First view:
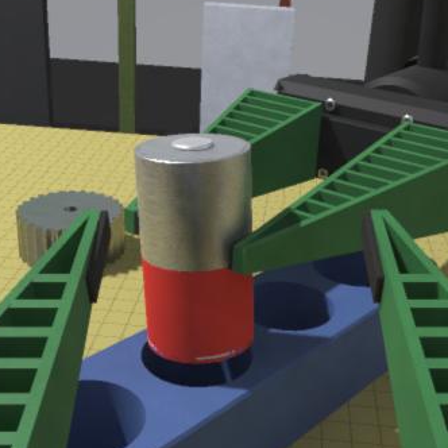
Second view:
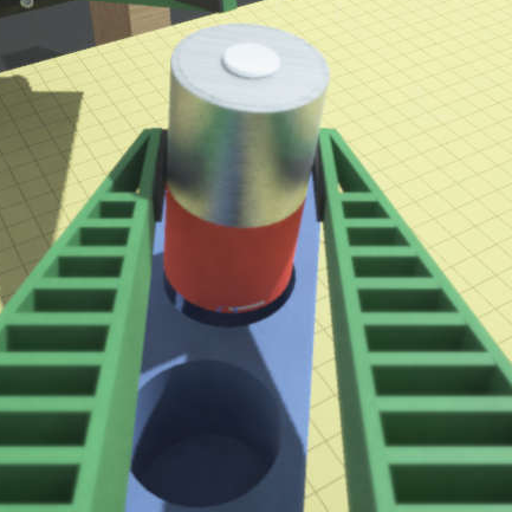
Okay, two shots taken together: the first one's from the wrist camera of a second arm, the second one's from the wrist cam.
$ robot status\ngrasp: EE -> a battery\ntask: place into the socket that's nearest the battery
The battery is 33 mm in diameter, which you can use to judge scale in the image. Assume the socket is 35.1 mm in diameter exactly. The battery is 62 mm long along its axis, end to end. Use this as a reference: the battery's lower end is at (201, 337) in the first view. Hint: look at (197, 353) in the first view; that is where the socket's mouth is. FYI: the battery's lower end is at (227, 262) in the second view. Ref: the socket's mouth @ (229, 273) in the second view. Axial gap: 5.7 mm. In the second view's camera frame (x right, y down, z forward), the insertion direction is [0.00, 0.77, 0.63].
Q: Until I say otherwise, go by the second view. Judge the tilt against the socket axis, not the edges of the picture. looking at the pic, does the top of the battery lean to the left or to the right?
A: right
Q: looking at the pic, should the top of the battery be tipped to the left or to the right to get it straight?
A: left
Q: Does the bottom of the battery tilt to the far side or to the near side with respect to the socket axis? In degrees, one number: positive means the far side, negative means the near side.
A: 0.8
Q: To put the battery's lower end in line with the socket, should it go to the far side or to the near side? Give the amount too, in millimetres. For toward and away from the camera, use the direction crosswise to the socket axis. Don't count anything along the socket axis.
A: 1.3 mm to the far side
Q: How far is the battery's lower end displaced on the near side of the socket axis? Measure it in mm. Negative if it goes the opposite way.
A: 1.3
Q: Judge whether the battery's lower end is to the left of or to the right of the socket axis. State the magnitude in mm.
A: 0.4 mm left
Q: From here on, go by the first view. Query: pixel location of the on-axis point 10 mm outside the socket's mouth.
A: (198, 326)
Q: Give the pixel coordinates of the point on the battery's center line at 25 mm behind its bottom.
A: (197, 263)
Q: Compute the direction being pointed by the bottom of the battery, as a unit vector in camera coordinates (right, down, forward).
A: [0.02, 0.93, 0.36]
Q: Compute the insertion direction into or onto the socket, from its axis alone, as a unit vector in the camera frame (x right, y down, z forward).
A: [-0.05, 0.91, 0.42]
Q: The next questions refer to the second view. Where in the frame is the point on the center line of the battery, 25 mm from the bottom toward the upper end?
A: (236, 191)
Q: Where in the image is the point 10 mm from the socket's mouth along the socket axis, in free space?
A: (228, 247)
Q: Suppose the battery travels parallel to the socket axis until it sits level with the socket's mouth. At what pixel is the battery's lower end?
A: (228, 277)
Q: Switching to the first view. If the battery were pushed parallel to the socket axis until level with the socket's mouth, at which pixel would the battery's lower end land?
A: (200, 352)
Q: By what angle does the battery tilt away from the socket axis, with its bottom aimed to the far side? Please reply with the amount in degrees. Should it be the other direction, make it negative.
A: -3.7
